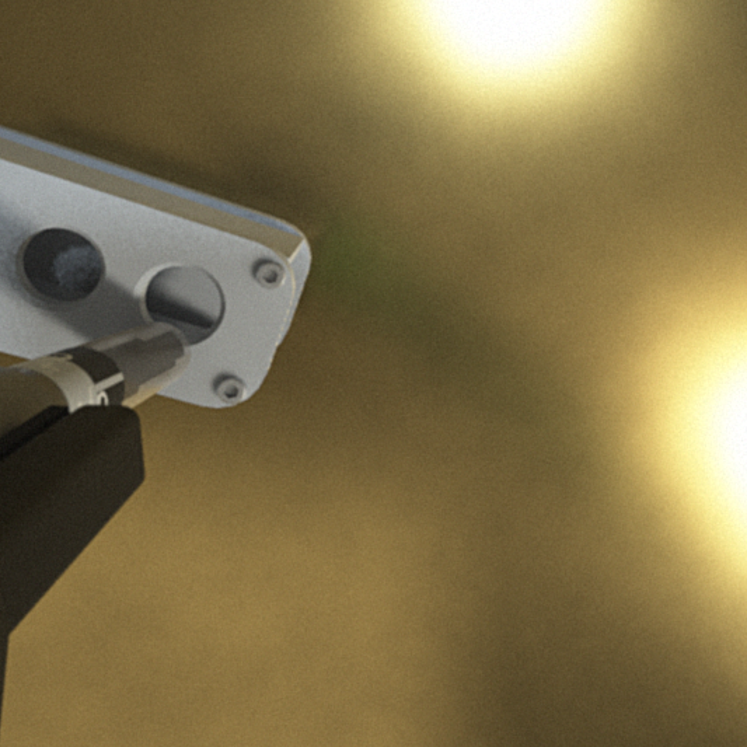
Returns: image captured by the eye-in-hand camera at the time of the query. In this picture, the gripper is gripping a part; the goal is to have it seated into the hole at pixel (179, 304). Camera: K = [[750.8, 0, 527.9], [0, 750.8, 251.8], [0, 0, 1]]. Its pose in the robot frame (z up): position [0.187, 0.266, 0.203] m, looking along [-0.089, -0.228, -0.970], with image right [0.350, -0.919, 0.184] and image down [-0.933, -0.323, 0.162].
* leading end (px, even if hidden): (157, 353)
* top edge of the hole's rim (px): (176, 267)
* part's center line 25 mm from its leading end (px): (112, 374)
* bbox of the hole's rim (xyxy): [138, 267, 219, 341]
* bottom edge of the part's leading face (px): (158, 382)
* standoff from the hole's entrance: 3.3 mm
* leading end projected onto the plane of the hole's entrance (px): (162, 349)
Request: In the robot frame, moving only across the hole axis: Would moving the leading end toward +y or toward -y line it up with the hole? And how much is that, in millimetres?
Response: 0.4 mm -y
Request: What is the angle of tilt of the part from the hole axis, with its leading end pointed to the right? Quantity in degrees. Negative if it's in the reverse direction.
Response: 0.3
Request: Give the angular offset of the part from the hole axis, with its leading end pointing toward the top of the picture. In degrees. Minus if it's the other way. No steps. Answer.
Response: -8.8
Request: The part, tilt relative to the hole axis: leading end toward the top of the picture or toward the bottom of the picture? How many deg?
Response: 8.8 degrees down
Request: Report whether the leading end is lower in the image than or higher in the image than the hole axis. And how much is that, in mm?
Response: 9.3 mm lower
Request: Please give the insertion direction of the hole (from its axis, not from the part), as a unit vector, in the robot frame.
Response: [0.00, 0.00, -1.00]
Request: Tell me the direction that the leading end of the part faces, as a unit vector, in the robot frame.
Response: [-0.14, -0.06, -0.99]
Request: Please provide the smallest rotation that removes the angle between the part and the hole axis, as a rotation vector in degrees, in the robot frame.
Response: [3, -8, 0]
